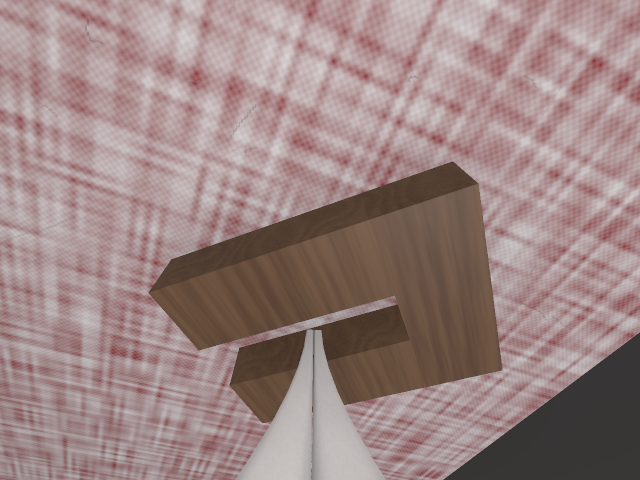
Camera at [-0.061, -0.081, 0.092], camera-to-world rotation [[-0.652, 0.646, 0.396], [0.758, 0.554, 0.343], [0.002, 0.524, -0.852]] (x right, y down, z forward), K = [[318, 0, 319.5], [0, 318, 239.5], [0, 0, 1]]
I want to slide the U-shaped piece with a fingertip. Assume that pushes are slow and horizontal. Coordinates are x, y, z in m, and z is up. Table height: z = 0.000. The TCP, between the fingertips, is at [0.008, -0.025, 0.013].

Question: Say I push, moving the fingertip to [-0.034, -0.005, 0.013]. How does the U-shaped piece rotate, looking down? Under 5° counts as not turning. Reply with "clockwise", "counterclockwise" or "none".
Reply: none
